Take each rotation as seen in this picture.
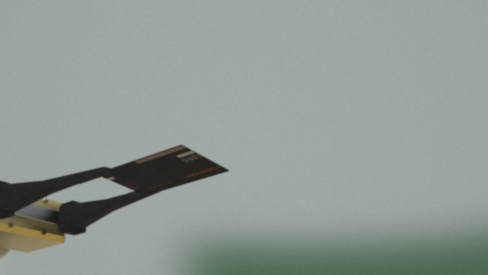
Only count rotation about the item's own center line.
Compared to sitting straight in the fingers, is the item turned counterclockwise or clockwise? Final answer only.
clockwise
